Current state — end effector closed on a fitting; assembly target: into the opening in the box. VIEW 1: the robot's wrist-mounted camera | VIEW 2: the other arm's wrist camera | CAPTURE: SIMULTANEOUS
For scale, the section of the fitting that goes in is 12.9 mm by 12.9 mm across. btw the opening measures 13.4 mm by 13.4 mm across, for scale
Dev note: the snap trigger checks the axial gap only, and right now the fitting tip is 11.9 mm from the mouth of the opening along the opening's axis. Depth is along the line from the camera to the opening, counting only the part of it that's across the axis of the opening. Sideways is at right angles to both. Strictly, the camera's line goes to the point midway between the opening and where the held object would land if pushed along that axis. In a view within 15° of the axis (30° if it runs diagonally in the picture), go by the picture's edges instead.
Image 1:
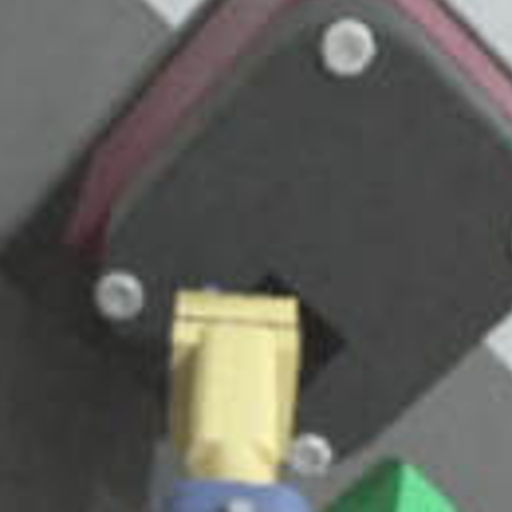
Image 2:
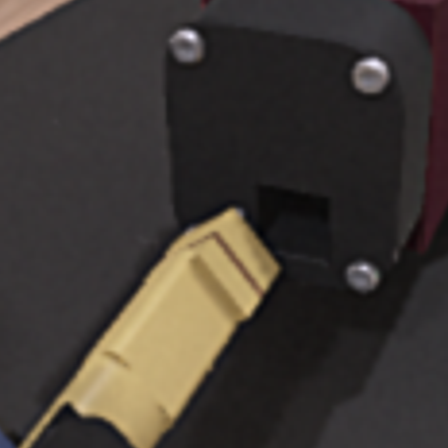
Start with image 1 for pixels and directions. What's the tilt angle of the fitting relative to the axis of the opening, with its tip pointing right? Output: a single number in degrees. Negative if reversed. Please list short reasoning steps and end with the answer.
Tip at [233, 347]
30 mm back along its center line: [229, 471]
If it were straight, that would be at [229, 471]
The difference has a component of 0.0 px left
At about 10.4 px/mm, that's 0.0 / 10.4 = 0.0 mm
Its rear end leans asin(0.0 / 30) = 0° that way
=> 0
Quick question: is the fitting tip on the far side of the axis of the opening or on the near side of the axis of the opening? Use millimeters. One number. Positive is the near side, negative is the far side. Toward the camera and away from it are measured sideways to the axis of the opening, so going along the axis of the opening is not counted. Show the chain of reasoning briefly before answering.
Image 1: tip at [233, 347], opening at [271, 346]
Image 2: tip at [230, 250], opening at [292, 224]
Let g be the gap along the axis, d the offset away from image 1's camera, and s the offset to the right in image 1
s ≈ -4.5 mm
In image 1 it looks 0.0 mm out along the axis: 0.39 g + 0.92 d + 0.03 s = 0.0
In image 2 it looks 9.4 mm out along the axis: 0.63 g + 0.26 d - 0.73 s = 9.4
Solving: g = 11.7 mm, d = -4.8 mm
=> 4.8
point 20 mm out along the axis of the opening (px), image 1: [272, 418]
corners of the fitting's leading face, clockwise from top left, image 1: [181, 292], [291, 300], [282, 400], [176, 393]
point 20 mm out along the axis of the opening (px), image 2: [248, 288]
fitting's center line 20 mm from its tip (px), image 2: [181, 319]
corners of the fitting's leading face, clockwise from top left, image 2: [183, 235], [234, 209], [278, 265], [226, 290]
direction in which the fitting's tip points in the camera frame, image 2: [0.39, -0.55, 0.74]
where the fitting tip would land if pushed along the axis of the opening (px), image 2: [256, 214]
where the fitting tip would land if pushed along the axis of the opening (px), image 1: [234, 308]
